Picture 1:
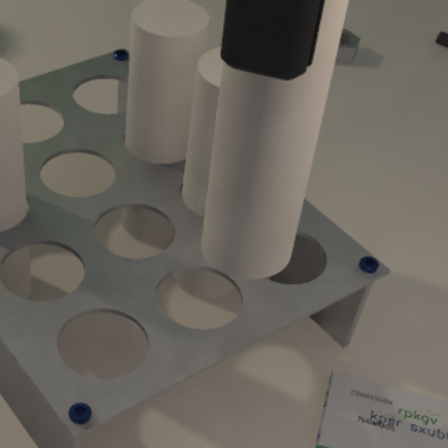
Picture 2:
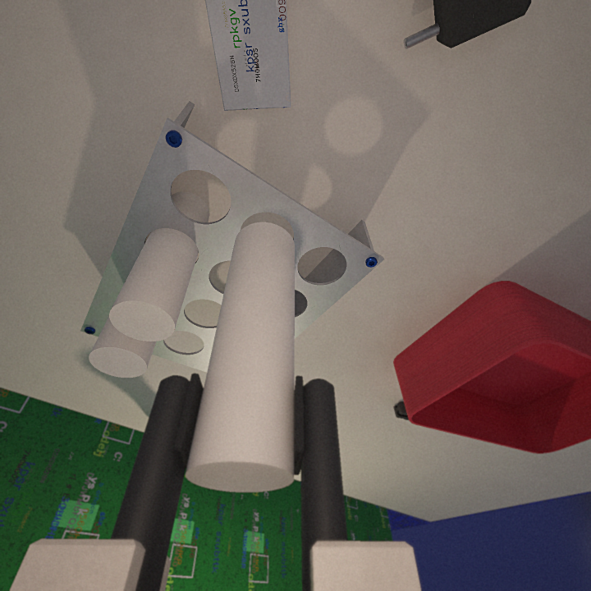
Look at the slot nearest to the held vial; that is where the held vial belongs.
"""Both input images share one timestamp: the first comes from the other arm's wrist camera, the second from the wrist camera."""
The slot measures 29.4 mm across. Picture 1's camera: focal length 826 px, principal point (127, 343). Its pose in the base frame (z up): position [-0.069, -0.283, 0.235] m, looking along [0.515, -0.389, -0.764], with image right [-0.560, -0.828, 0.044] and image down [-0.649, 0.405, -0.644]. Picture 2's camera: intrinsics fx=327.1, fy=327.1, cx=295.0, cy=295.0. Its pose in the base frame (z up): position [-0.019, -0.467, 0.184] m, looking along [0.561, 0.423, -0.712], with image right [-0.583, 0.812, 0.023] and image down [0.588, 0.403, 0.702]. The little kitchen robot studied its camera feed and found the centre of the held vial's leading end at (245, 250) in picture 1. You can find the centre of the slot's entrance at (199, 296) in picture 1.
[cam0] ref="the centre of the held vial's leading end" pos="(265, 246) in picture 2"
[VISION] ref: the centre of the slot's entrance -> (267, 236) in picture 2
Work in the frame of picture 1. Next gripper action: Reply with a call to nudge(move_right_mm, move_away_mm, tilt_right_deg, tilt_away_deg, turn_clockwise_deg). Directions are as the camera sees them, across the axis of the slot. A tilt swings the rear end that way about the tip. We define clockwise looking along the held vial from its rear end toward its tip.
nudge(-12.0, 2.7, 2, -2, 0)
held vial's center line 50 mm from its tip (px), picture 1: (270, 107)
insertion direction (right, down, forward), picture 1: [-0.04, 0.64, 0.76]
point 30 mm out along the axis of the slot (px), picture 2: (264, 271)
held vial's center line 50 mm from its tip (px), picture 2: (255, 333)
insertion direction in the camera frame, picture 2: [-0.02, -0.70, 0.71]
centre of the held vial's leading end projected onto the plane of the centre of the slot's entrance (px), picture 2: (267, 216)
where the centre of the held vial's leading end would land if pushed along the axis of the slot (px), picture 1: (233, 308)
